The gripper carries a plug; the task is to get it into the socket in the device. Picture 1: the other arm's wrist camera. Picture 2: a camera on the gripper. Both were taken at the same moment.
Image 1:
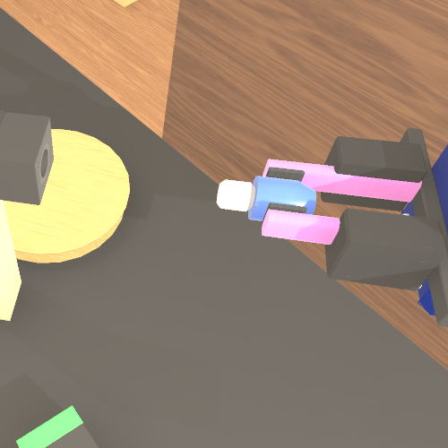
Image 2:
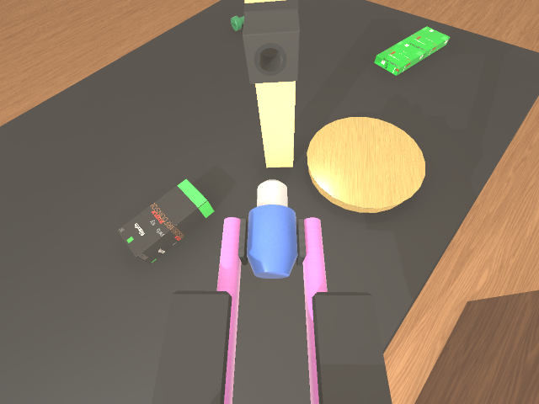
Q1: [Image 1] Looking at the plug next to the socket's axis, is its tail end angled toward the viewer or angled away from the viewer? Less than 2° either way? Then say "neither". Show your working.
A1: If it were straight, the plug would be seen about 95° from end-on
It's seen about 95° from end-on
Its tail end leans 95 - 95 = 0°
=> neither
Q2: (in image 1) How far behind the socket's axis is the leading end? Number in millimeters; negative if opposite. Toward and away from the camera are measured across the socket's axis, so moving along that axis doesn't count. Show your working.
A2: Image 1: leading end at [218, 193], socket at [44, 163]
Image 2: leading end at [272, 185], socket at [270, 60]
Let g be the gap along the axis, d the offset away from image 1's camera, and s the offset downward in image 1
s ≈ 3.8 mm
In image 1 it looks 75.3 mm out along the axis: 0.98 g + 0.22 d = 75.3
In image 2 it looks 1.4 mm across the axis (right is positive): 0.71 d - 0.7 s = 1.4
Solving: g = 75.6 mm, d = 5.7 mm
=> +5.7
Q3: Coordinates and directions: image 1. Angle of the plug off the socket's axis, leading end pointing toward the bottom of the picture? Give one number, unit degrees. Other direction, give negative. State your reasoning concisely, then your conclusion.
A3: Leading end at [218, 193]
30 mm back along its center line: [293, 202]
If it were straight, that would be at [293, 202]
The difference has a component of 0.0 px toward the top of the picture
At about 2.43 px/mm, that's 0.0 / 2.43 = 0.0 mm
Its tail end leans asin(0.0 / 30) = 0° that way
=> 0
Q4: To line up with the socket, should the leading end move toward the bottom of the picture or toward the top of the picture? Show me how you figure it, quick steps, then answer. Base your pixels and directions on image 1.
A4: Leading end at [218, 193], socket at [44, 163]
Gap along the axis ≈ 75.9 mm
Pushed straight in, it lands at [46, 172]
Its miss has a component of 8.4 px toward the bottom of the picture
Scale that way ≈ 2.24 px/mm
Offset = 8.4 / 2.24 = 3.8 mm
=> Up
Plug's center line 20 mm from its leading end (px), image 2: [272, 229]
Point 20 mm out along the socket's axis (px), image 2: [270, 84]
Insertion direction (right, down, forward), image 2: [0.01, -0.88, 0.47]
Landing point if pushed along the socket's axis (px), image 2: [272, 72]
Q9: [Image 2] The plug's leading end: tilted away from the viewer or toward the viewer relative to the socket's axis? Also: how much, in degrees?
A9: 0°
